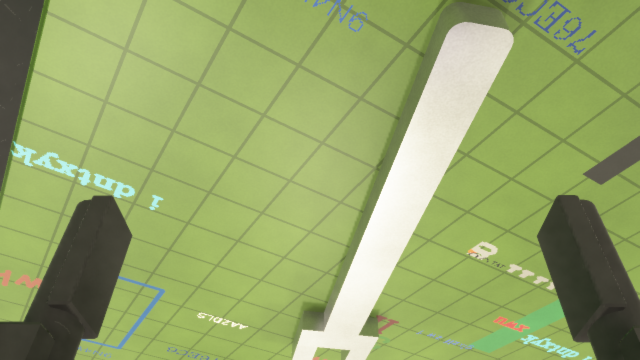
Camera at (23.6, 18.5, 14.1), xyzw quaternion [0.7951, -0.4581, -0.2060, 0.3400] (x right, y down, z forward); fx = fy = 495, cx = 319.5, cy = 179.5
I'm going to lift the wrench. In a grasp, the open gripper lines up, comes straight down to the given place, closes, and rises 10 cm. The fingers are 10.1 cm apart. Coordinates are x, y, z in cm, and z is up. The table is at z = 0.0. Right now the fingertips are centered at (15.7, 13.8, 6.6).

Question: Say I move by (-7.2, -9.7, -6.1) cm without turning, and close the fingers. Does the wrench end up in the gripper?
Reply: Yes

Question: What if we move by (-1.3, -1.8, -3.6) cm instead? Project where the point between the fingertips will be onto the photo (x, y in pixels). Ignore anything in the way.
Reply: (359, 167)

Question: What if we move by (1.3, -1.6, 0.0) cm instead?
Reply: (419, 208)

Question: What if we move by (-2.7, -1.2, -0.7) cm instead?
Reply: (321, 259)

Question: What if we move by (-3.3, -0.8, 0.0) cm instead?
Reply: (296, 285)
